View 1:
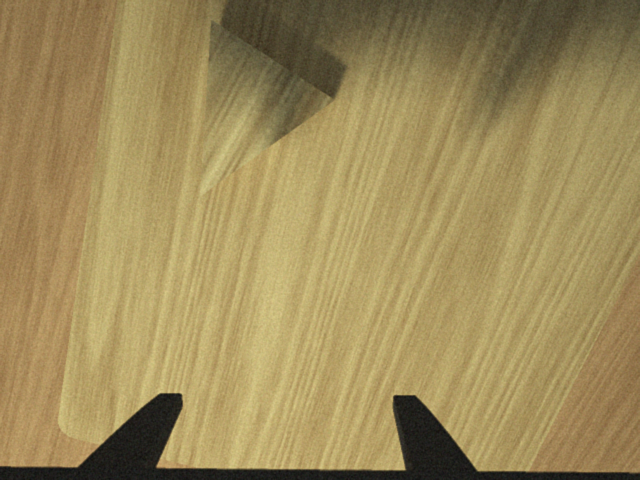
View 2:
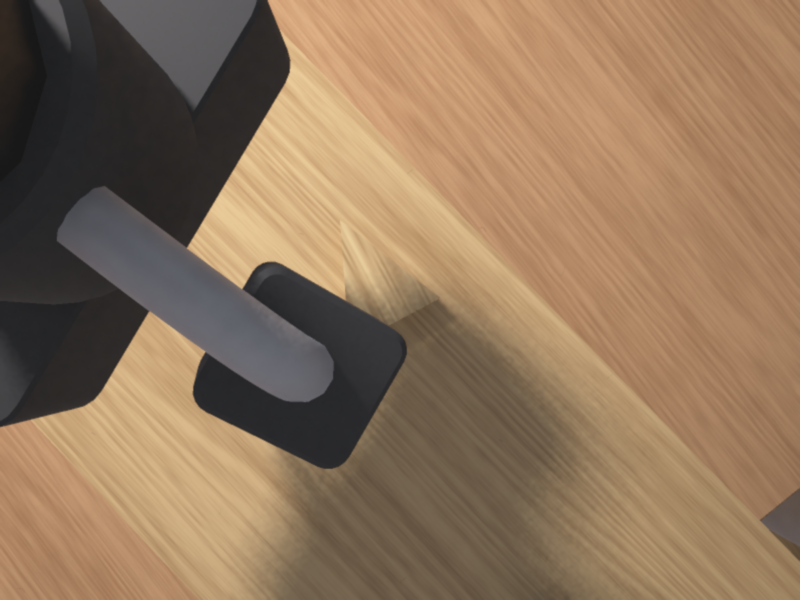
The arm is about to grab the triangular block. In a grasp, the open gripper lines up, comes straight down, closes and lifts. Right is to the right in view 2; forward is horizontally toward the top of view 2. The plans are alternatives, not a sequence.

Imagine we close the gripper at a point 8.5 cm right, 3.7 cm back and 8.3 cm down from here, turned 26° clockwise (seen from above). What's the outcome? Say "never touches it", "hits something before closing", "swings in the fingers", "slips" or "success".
success

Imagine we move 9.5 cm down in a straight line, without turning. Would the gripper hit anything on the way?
Yes

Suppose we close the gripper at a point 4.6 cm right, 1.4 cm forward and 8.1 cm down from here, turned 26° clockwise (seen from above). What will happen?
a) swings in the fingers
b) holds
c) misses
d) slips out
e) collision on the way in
c

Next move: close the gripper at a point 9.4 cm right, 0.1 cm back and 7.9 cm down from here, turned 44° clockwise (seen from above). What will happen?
A finger hits the triangular block on the way in.
